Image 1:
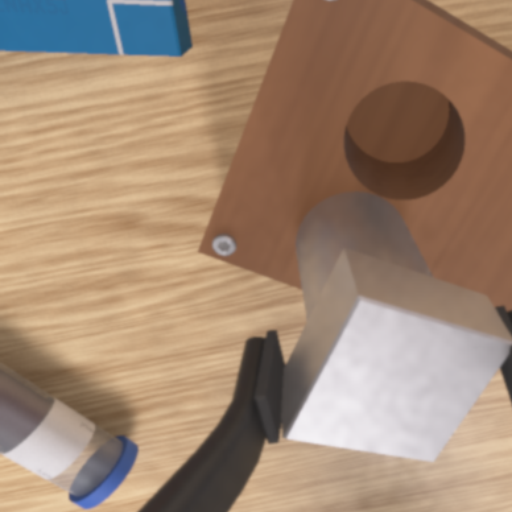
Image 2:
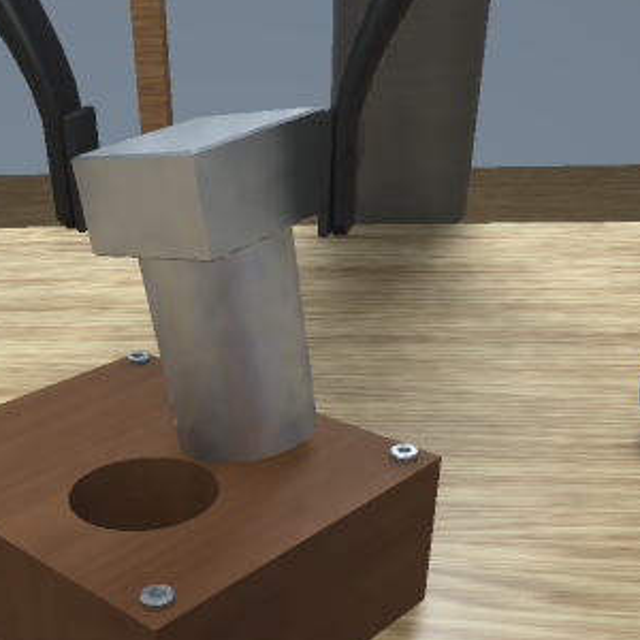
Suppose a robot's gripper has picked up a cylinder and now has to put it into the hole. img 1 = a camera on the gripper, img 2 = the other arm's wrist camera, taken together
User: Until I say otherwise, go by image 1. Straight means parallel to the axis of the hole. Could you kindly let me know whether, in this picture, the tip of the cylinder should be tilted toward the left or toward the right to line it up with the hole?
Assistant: The tip should be tilted toward the right.
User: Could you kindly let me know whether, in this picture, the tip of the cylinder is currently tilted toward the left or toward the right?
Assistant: The tip is tilted toward the left.
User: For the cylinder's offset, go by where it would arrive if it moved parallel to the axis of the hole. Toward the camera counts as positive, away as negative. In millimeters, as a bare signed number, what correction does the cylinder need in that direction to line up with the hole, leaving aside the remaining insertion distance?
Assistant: 25
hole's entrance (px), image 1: (405,144)
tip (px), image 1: (352,243)
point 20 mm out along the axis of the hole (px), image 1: (413,176)
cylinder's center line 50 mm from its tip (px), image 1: (393,367)
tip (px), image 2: (248,431)
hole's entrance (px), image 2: (143,491)
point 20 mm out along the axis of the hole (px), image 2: (133,394)
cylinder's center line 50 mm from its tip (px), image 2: (202,174)
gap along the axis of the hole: 2 mm
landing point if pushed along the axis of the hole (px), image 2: (248,441)
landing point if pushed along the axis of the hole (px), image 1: (352,239)
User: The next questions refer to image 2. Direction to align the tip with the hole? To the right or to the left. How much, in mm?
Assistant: left, 22 mm
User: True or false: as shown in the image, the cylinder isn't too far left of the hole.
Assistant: True
